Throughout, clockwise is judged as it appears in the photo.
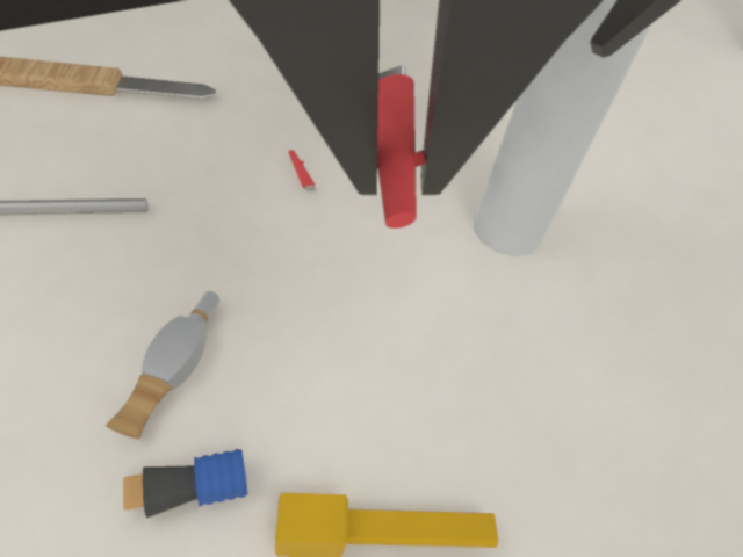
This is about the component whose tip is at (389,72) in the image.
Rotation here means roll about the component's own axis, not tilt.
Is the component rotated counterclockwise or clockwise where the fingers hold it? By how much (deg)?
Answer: 21° counterclockwise
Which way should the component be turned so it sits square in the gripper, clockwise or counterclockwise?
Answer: Clockwise
